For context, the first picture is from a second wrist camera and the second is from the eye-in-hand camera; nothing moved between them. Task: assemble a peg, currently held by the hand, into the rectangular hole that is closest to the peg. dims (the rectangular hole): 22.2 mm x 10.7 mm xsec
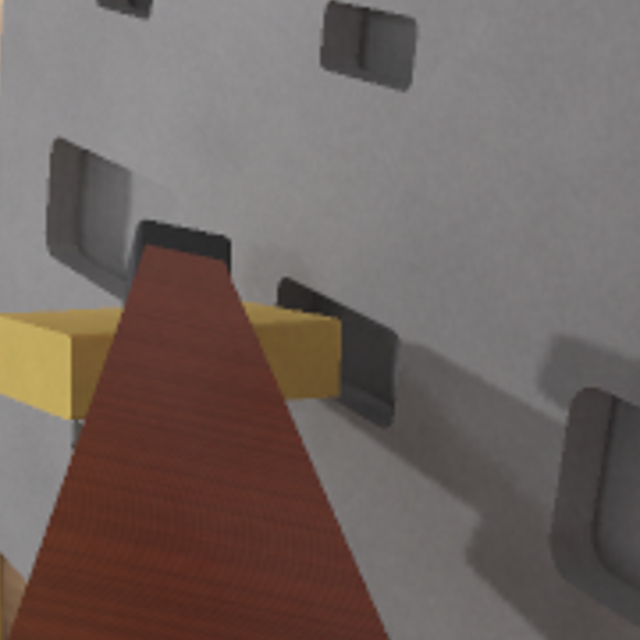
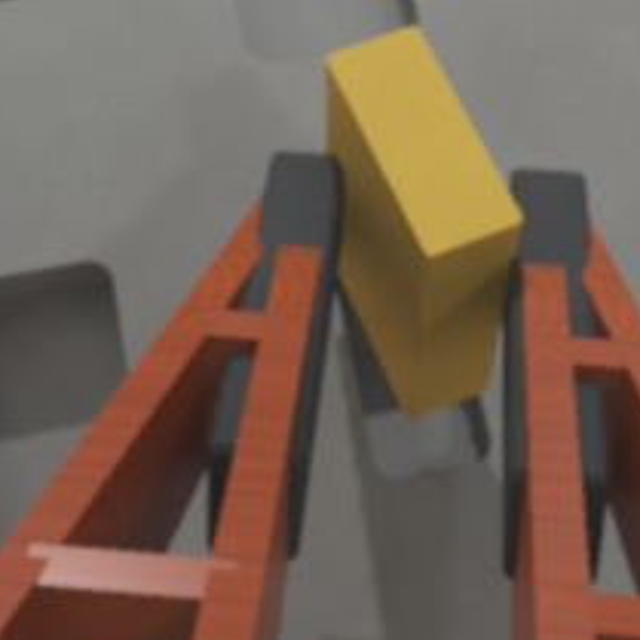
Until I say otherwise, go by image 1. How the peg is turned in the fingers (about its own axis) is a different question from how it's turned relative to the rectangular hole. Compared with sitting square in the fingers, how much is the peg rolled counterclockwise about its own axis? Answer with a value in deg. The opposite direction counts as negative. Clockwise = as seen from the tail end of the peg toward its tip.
28.1

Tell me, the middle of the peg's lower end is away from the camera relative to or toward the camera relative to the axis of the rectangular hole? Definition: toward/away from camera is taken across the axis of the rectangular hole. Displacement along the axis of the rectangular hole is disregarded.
Away

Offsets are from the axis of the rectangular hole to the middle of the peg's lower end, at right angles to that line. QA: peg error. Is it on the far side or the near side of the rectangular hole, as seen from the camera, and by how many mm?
Far side, 2 mm

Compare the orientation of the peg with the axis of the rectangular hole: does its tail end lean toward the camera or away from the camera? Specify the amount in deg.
0.7° away

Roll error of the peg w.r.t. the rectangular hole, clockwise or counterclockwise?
Counterclockwise

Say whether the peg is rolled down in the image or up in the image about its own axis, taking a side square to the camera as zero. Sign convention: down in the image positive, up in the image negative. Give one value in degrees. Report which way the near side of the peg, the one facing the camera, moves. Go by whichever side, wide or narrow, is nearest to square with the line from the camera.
9.4

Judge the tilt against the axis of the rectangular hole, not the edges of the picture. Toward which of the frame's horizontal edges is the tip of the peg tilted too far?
Toward the bottom edge

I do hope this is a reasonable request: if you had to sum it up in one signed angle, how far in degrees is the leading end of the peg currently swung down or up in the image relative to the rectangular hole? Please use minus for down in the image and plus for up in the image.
-1.8°

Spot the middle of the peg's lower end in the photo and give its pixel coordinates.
(286, 346)

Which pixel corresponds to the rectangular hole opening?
(332, 349)

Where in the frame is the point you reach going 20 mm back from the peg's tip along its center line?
(122, 357)

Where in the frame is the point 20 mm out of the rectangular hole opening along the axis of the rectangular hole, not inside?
(172, 367)

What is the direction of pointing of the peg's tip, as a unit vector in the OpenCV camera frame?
[0.90, -0.01, 0.44]

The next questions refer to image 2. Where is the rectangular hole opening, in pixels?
(410, 355)

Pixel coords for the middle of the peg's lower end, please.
(404, 312)

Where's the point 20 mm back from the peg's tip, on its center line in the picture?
(415, 203)

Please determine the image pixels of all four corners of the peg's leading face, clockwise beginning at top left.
(322, 239), (400, 210), (491, 388), (408, 421)

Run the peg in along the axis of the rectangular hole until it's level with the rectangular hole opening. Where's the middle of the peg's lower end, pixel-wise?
(403, 331)

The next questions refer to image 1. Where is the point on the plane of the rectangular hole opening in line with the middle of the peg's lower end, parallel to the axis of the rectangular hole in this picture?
(319, 342)

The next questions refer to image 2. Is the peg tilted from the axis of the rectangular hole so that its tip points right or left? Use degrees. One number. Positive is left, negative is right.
1.0
